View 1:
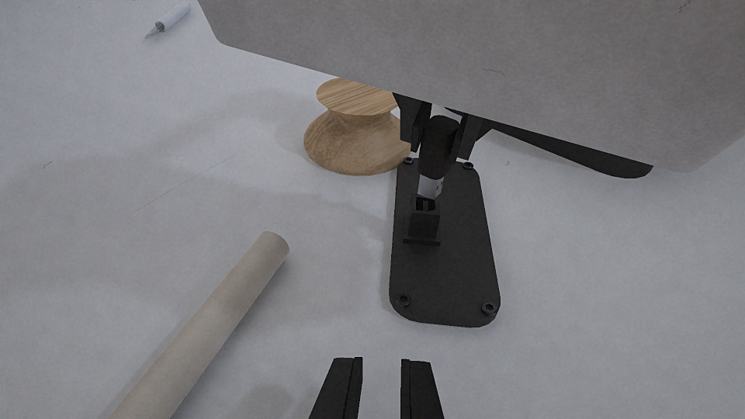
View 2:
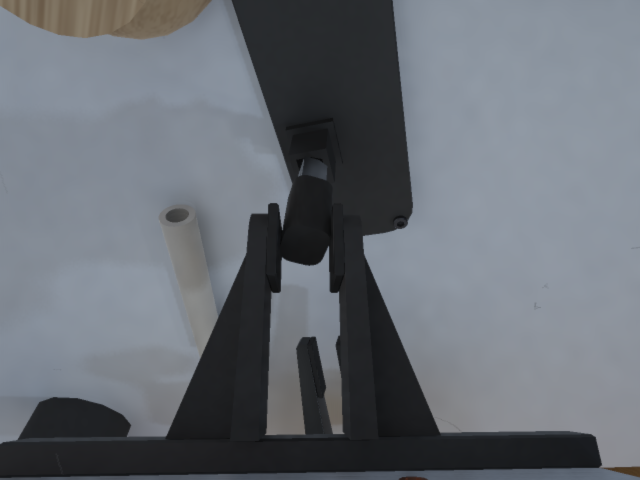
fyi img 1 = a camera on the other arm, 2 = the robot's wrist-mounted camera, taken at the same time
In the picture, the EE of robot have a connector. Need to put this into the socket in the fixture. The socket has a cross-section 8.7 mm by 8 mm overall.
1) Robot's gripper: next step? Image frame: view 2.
Turn the connector 30.4 degrees anticlockwise, as seen from its rear end. Shift the connector 2.7 mm further from the camera. Then push it straight in.
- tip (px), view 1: (429, 192)
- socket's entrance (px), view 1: (425, 204)
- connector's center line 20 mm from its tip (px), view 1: (436, 152)
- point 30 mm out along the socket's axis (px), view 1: (435, 142)
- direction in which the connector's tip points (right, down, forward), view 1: [-0.04, 0.74, 0.67]
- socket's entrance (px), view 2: (311, 169)
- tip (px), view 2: (312, 169)
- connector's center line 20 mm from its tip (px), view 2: (307, 213)
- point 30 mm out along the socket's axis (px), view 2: (303, 232)
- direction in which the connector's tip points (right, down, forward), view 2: [0.05, -0.70, 0.72]
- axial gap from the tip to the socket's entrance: 4.4 mm
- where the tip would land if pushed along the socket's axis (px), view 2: (313, 162)
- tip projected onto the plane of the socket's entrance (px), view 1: (428, 200)
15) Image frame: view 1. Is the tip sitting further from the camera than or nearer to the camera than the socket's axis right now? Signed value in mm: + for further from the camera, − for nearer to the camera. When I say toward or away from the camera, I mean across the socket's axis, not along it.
+2.6
